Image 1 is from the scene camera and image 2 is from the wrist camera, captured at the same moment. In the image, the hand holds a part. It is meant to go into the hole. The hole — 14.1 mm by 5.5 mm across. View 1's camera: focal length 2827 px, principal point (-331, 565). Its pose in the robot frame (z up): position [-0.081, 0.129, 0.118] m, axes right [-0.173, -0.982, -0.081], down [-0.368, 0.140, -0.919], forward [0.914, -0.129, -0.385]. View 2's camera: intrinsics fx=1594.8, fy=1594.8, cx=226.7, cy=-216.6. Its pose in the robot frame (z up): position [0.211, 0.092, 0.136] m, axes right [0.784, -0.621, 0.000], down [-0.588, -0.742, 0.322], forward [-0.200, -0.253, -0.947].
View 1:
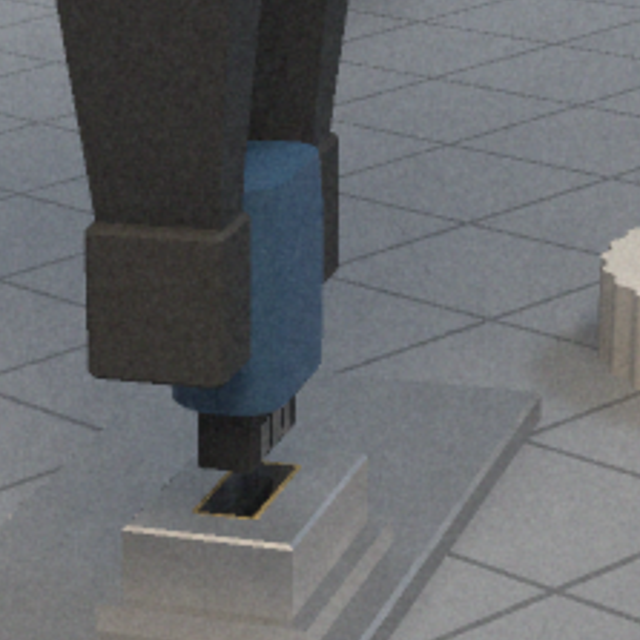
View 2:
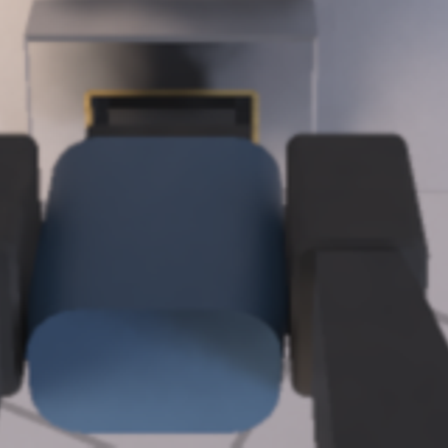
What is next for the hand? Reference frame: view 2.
It's lined up and straight, so push it straight in.

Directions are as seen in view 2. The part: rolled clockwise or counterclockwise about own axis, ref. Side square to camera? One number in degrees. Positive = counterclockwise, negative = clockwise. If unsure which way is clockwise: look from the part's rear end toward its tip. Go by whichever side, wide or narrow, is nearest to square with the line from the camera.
4.1
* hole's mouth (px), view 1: (247, 488)
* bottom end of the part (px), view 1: (247, 446)
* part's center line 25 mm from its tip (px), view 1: (247, 195)
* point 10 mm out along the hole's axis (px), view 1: (247, 391)
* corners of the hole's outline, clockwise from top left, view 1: (243, 460), (297, 466), (252, 518), (196, 511)
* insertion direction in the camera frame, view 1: [0.08, 0.92, 0.39]
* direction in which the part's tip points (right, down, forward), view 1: [0.08, 0.92, 0.39]
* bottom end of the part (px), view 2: (170, 149)
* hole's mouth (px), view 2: (171, 122)
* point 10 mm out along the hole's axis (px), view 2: (167, 187)
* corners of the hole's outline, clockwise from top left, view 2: (89, 94), (252, 94), (252, 150), (91, 150)
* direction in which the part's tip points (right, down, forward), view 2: [0.00, -0.32, 0.95]
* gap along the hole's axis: 4 mm
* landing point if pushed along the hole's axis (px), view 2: (171, 122)
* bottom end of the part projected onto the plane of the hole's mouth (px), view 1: (247, 488)
